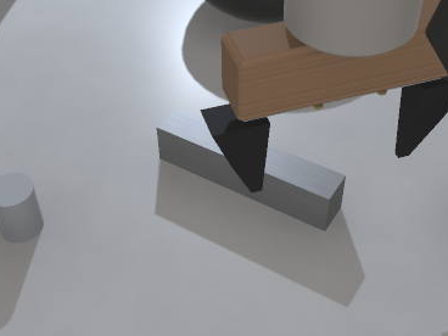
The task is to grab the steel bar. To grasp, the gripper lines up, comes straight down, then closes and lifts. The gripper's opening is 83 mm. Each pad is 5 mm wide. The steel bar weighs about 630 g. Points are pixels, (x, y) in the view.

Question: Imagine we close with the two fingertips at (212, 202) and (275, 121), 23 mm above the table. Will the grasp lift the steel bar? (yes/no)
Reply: yes
